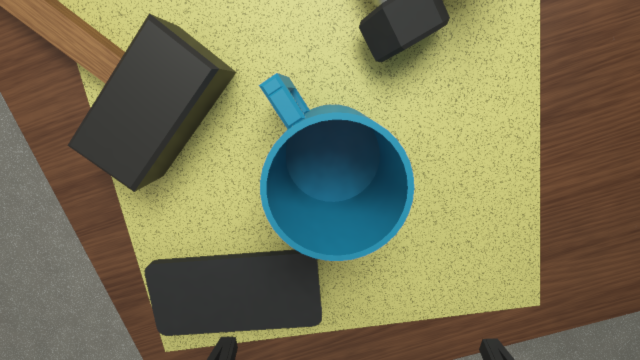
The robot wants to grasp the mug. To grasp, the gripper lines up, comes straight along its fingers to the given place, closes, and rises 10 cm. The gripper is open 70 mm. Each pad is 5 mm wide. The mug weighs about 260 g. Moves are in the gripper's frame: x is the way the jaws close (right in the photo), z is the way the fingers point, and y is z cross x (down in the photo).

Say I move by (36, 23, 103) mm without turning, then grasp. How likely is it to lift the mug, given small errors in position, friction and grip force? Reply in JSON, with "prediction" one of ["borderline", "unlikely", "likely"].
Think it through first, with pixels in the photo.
Open fingertips: (343, 209) and (465, 209)
Their height above the table: 92 mm
Way in: clear.
The fingers overlap it by 11 mm from their tips.
Width at the pads: 6 mm
Once gripped, the pads press on it head-on.
Weight: about 260 g
Center of mass: (329, 160)
The pads can hold that.
Answer: {"prediction": "likely"}

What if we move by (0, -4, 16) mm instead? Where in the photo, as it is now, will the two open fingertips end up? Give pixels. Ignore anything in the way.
(246, 288) and (463, 289)

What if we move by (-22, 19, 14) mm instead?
(191, 342) and (390, 343)
